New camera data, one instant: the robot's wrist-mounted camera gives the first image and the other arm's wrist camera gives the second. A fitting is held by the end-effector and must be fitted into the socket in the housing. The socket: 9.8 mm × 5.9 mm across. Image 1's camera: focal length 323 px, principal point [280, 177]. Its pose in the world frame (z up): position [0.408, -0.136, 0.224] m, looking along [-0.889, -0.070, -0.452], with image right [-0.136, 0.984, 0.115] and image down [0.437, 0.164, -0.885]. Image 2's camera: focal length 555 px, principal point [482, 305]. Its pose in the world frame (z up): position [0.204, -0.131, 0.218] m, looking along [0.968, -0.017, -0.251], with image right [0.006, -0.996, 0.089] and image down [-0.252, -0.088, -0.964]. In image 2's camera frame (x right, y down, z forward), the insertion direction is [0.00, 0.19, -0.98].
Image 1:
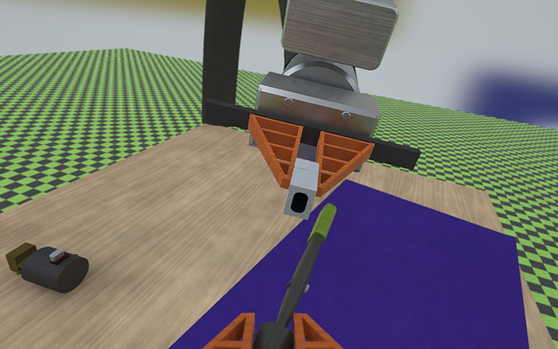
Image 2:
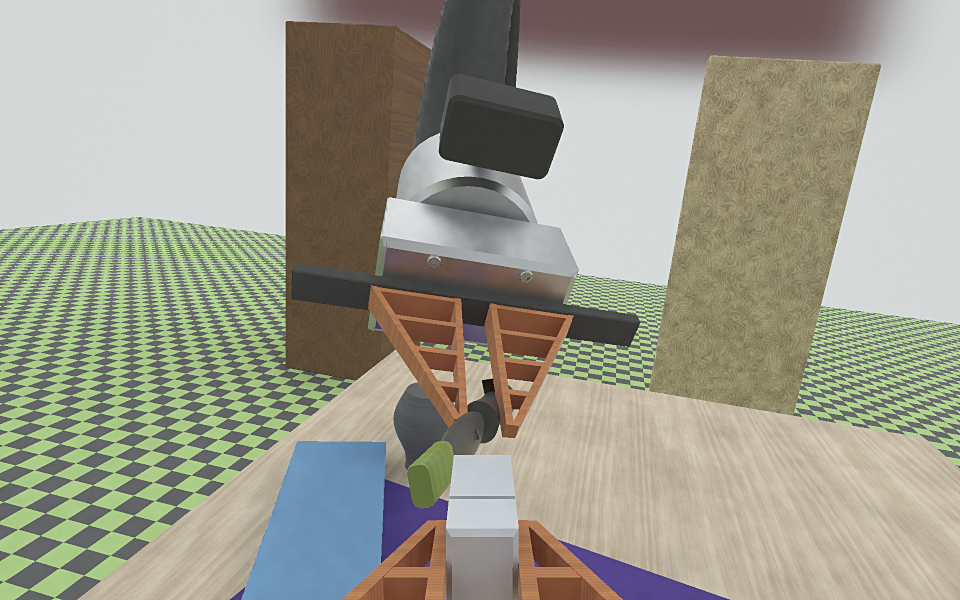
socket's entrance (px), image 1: [299, 202]
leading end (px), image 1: [328, 211]
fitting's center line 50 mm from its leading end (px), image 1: [281, 325]
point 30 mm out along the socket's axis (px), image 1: [290, 255]
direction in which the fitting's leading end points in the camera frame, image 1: [0.37, -0.56, 0.74]
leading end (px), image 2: [420, 486]
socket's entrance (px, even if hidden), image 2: [482, 490]
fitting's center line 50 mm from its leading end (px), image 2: [477, 424]
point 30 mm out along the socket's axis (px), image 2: [482, 426]
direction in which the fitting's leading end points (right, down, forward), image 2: [-0.21, 0.03, -0.98]
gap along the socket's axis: 1.2 mm
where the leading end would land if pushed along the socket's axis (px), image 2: [419, 489]
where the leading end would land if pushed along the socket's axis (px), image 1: [328, 209]
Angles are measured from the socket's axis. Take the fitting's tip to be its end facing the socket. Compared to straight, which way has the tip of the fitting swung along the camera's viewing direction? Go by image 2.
Toward the camera
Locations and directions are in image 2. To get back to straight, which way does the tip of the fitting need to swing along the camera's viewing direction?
Away from the camera
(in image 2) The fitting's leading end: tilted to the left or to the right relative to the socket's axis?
left
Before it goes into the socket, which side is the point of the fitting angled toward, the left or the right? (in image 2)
It's angled toward the left.
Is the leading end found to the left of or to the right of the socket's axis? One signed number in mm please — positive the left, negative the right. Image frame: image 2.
11.7
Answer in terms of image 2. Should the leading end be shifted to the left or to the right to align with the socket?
right
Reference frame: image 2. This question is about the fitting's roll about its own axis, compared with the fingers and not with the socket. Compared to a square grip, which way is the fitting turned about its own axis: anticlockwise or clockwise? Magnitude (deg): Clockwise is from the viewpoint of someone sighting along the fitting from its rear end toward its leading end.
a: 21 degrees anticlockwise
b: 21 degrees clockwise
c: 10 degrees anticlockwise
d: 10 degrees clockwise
b
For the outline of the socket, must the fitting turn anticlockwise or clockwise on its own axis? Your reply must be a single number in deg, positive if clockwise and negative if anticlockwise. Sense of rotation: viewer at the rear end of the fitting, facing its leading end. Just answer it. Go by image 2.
-12
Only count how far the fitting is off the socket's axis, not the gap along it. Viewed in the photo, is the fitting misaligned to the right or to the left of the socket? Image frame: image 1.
Right
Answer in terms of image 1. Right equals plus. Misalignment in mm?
11.6 mm
